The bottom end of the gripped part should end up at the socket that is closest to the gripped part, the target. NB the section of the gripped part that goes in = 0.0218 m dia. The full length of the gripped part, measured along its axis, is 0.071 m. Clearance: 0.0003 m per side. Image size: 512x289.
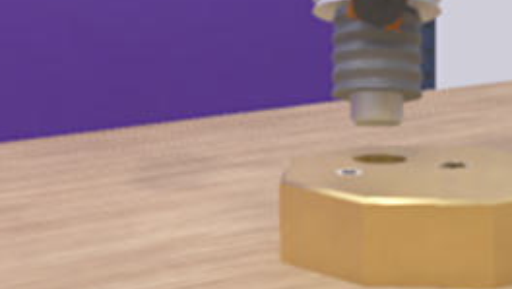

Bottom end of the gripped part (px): (377, 123)
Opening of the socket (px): (380, 159)
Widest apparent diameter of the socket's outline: 55 px
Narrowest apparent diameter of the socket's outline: 10 px
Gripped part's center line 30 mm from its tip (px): (377, 51)
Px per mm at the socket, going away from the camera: 0.4
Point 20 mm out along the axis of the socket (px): (380, 110)
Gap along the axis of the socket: 15.1 mm
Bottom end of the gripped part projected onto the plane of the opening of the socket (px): (377, 160)

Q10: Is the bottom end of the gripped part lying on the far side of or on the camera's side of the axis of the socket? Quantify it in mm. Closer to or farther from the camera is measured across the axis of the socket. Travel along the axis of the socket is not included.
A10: Can't tell exactly from this view: probably between 12.0 mm to the camera's side and 7.0 mm to the far side. A closer look or another angle would help.

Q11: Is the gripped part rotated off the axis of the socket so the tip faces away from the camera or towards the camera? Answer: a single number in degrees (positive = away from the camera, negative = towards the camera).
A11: -19

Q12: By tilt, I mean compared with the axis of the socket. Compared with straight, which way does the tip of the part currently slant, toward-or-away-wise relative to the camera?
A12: Toward the camera

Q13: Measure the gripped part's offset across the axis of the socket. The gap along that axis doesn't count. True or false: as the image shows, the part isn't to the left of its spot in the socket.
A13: False

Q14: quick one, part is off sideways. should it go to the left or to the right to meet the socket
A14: to the right
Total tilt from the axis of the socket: 19°
